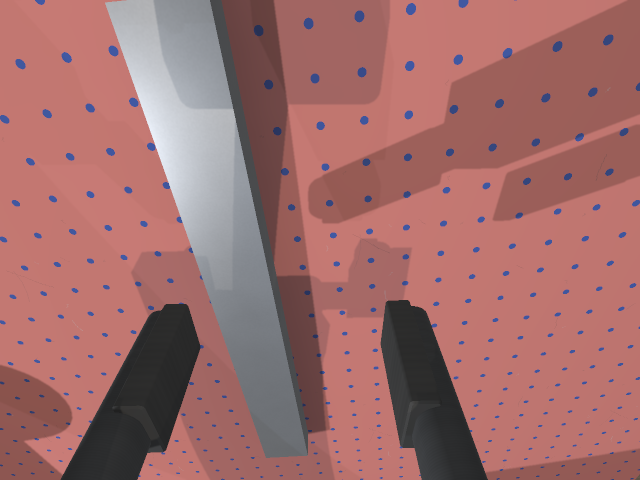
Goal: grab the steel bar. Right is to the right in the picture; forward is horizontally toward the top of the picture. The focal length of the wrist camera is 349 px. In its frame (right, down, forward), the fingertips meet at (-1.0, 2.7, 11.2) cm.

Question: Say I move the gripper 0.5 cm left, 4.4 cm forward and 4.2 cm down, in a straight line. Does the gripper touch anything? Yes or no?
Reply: Yes

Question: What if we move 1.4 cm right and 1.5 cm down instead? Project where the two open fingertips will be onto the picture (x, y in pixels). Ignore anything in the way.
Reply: (245, 294) and (414, 291)

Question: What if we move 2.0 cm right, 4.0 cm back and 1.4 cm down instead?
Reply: (271, 367) and (414, 365)

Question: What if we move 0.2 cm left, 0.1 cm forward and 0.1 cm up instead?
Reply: (188, 327) and (378, 324)

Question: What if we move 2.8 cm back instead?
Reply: (210, 380) and (375, 377)

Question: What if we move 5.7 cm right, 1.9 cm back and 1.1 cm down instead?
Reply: (363, 337) and (521, 335)

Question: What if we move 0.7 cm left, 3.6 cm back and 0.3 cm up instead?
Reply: (192, 401) and (354, 398)

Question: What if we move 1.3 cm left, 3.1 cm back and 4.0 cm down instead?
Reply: (204, 306) and (333, 304)

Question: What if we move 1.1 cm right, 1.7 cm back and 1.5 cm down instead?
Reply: (243, 327) and (399, 324)
